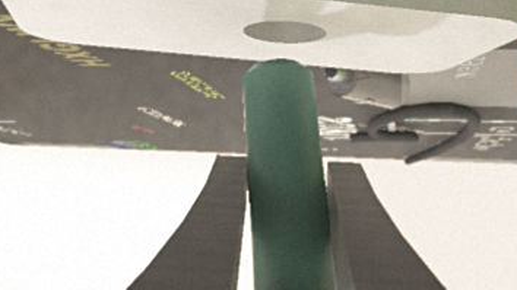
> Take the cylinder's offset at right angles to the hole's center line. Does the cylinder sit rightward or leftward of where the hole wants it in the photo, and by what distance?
Leftward, 1 mm
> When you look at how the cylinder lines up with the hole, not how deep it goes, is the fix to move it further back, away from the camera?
No
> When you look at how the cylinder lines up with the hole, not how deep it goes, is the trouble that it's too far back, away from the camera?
Yes
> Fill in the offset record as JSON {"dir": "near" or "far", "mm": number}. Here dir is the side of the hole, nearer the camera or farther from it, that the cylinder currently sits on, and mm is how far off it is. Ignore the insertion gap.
{"dir": "far", "mm": 3}
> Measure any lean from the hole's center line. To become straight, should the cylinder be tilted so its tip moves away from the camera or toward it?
It should be tilted so its tip moves toward the camera.
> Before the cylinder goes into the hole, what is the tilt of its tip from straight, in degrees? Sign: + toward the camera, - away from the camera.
-9°
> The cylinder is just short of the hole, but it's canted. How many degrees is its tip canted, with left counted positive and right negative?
+7°
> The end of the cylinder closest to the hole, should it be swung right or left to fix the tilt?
It should be swung right.
